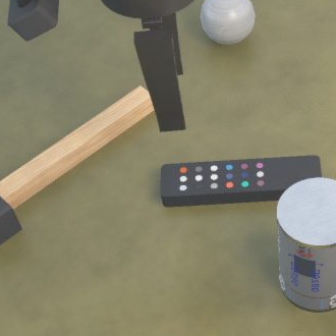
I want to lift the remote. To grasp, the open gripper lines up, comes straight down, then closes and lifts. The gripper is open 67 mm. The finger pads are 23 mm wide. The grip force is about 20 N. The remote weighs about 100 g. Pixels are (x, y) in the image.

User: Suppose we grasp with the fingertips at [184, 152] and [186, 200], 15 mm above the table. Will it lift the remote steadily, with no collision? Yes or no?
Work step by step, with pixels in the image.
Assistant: Way in: clear.
The fingers overlap it by 3 mm from their tips.
Width at the pads: 46 mm
Once gripped, the pads press on it about 5° from head-on.
Weight: about 100 g
Center of mass: [241, 181], 58 mm horizontally from the middle of where it's gripped
The pads can hold that.
Answer: Yes
